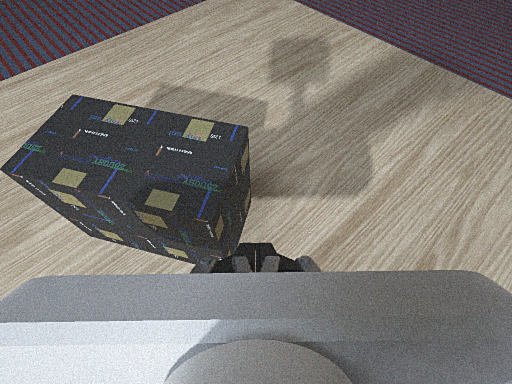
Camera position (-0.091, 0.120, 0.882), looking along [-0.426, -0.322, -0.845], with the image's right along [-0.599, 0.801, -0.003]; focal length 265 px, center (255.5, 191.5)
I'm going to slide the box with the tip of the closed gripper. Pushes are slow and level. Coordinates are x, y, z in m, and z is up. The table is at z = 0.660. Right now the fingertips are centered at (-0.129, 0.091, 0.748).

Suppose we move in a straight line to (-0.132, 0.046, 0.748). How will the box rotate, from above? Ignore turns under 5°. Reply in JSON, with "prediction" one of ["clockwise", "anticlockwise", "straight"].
{"prediction": "straight"}
